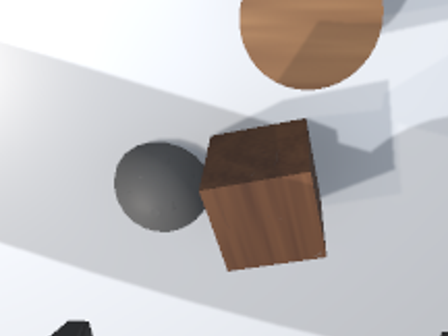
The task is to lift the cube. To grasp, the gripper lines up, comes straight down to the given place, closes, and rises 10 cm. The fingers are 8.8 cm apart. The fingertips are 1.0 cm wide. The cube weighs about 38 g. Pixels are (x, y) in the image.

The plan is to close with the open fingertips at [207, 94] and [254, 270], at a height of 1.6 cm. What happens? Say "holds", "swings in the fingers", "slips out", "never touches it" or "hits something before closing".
holds
